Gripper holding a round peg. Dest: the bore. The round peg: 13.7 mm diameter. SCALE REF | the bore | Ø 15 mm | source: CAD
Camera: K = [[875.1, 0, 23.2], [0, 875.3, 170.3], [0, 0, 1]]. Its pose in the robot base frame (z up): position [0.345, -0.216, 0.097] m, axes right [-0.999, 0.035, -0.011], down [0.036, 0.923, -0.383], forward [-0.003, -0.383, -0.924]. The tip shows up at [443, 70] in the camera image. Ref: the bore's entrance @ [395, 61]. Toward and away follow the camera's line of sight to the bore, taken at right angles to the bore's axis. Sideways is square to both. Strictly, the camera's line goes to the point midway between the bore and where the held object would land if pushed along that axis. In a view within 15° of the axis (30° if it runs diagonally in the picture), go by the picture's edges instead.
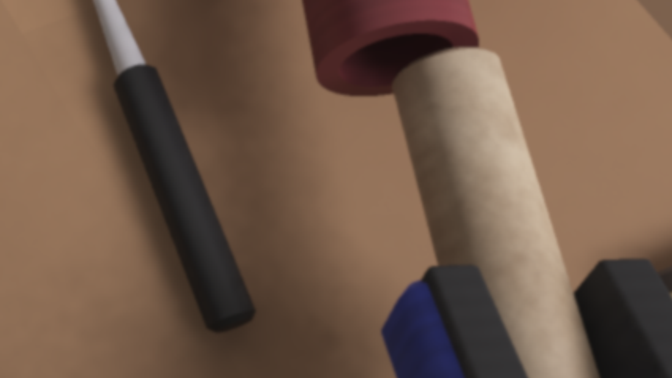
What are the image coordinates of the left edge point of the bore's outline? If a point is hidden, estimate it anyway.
[340, 75]

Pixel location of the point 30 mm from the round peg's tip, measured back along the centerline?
[503, 280]

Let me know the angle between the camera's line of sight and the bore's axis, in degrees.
64 degrees

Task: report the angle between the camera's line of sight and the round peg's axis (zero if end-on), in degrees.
66 degrees

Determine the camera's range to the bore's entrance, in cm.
13.3 cm

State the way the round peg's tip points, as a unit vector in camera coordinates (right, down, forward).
[-0.06, -0.92, 0.38]

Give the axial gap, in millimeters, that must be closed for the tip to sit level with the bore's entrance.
1.9 mm

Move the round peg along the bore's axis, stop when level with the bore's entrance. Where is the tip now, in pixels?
[440, 58]

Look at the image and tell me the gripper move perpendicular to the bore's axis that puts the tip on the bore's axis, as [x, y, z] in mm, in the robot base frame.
[6.1, 0.0, -0.4]

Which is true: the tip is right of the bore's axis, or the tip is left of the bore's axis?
Right

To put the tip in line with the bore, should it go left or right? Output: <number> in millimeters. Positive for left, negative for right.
5.6

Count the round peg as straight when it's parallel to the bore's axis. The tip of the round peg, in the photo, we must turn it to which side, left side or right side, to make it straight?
right

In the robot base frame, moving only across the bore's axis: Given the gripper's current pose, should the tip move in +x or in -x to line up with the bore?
+x
